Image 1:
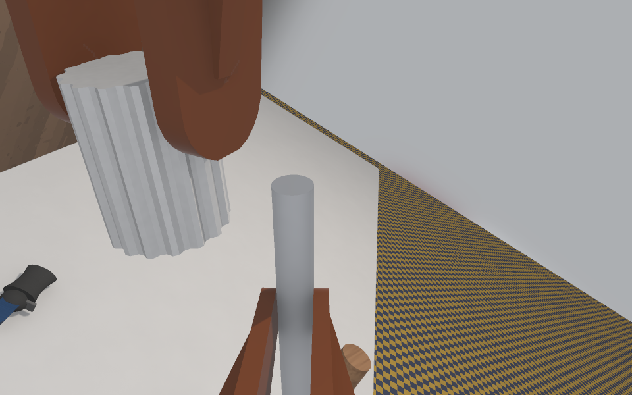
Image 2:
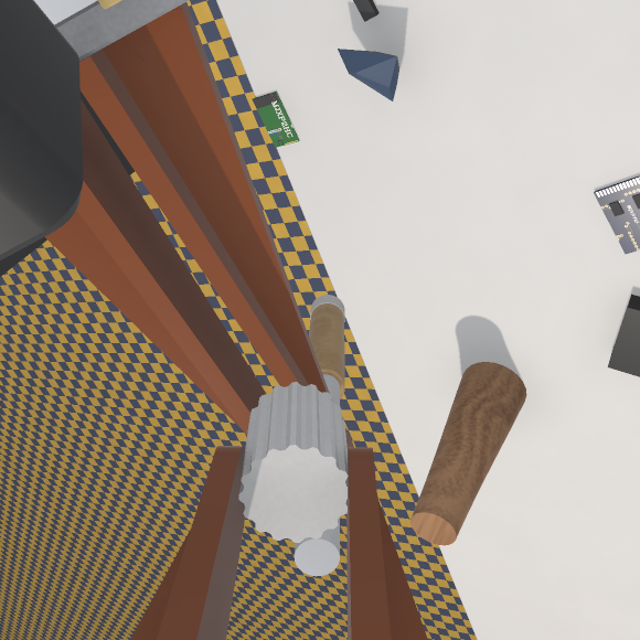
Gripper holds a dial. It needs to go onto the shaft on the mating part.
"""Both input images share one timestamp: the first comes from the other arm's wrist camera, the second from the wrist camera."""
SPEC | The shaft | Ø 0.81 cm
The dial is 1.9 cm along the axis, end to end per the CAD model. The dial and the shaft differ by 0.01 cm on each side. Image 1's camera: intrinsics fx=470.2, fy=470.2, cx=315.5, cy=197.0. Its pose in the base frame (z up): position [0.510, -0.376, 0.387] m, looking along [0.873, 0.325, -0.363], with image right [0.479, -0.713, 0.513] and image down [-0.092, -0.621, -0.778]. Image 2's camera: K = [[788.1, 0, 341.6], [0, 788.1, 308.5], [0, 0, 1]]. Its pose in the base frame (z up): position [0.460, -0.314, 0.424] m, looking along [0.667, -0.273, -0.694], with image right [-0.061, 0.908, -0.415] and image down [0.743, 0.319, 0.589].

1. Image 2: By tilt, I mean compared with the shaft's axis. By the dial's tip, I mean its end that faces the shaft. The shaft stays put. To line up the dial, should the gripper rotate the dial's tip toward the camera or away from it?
Rotate the tip 2° toward the camera.
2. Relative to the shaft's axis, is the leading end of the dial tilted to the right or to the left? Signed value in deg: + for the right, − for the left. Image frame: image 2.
-2
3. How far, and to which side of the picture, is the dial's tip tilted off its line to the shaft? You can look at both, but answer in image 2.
2° to the left
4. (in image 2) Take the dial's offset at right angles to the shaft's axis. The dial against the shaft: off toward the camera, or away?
toward the camera
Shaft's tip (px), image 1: [292, 184]
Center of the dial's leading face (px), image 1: [171, 221]
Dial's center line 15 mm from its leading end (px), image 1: [142, 102]
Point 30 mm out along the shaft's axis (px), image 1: [288, 16]
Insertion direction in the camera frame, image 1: [0.00, 0.86, 0.51]
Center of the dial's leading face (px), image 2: [296, 425]
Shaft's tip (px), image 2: [317, 557]
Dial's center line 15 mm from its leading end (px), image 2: [295, 479]
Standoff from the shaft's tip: 11.5 mm
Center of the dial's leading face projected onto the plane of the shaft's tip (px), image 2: [300, 390]
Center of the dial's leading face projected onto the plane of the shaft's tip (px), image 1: [184, 294]
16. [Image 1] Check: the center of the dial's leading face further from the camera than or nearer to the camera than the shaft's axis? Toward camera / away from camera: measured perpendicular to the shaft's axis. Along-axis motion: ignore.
Nearer
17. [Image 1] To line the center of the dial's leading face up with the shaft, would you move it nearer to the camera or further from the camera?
Further
